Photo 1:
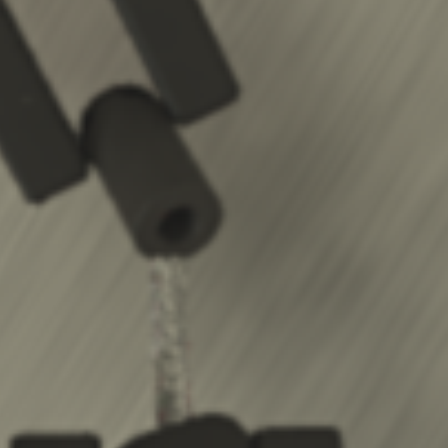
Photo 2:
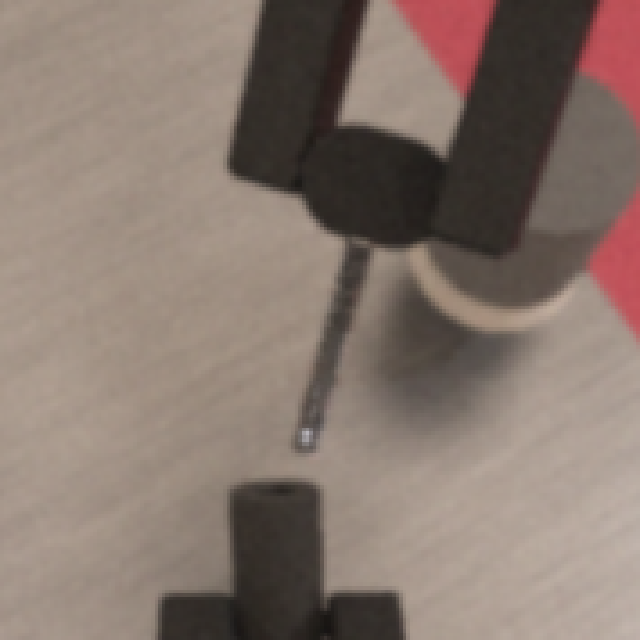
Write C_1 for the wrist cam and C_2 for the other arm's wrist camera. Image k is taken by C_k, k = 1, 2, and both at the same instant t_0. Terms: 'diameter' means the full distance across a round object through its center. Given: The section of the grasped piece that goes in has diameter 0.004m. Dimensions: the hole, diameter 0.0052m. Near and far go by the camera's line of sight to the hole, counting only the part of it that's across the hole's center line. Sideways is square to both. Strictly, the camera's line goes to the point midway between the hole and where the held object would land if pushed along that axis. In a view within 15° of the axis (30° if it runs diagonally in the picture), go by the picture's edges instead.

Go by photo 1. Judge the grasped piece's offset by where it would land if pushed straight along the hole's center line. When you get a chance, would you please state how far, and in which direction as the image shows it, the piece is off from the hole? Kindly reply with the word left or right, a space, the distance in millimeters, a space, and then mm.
left 3.6 mm

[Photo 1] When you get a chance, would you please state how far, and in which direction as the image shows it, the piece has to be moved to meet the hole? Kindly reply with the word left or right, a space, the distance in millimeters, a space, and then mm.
right 3.6 mm

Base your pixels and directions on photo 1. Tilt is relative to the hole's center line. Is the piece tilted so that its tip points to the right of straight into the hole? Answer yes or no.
yes

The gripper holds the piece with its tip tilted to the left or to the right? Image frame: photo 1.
The tip is tilted to the right.

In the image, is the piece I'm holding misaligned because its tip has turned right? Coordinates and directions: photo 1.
Yes

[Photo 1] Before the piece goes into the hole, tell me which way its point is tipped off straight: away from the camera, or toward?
Away

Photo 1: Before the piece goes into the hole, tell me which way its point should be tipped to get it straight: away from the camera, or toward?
Toward
